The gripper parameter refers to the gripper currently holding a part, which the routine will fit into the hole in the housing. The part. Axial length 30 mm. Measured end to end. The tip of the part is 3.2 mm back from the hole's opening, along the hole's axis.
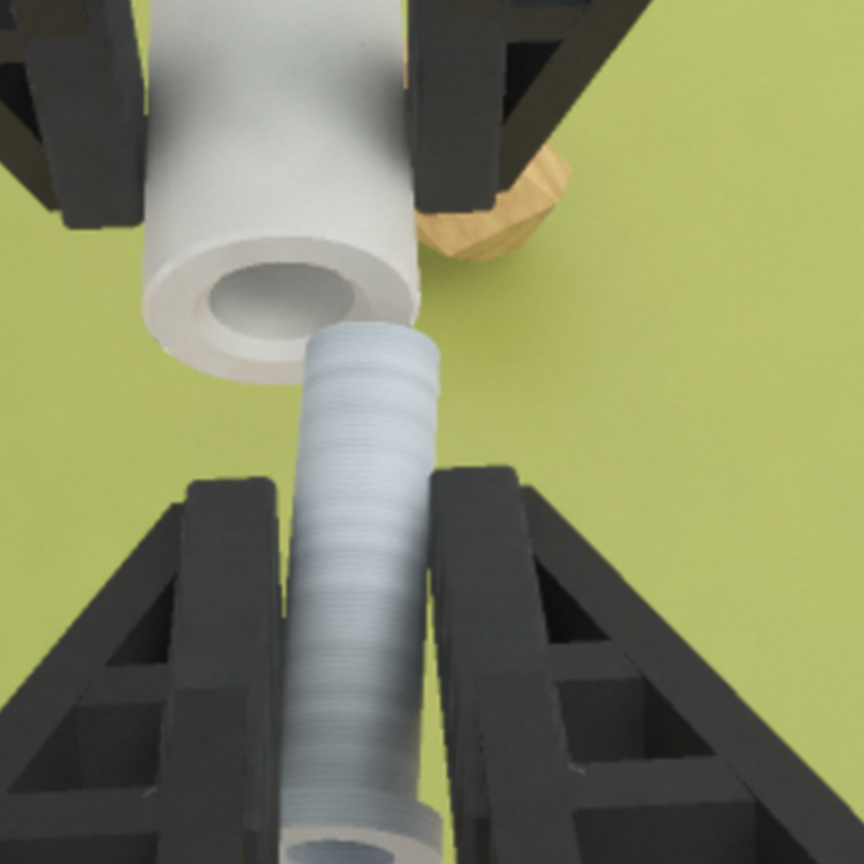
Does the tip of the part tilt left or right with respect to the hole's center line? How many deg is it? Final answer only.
Right, 6°
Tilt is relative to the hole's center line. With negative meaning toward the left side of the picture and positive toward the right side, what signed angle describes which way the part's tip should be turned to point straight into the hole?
-6°
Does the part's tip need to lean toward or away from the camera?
It needs to lean away from the camera.
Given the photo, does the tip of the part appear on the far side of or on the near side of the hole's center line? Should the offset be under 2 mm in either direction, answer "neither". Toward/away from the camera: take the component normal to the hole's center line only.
neither
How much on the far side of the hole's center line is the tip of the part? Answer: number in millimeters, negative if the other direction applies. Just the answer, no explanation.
-0.2
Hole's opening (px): [281, 313]
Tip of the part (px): [372, 352]
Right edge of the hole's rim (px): [354, 310]
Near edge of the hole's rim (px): [279, 271]
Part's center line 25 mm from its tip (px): [345, 769]
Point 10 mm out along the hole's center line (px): [284, 457]
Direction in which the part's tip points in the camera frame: [0.04, -0.82, 0.58]
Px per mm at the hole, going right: 16.5
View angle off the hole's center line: 56°
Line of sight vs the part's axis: 63°
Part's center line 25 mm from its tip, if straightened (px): [391, 751]
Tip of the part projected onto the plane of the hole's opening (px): [370, 307]
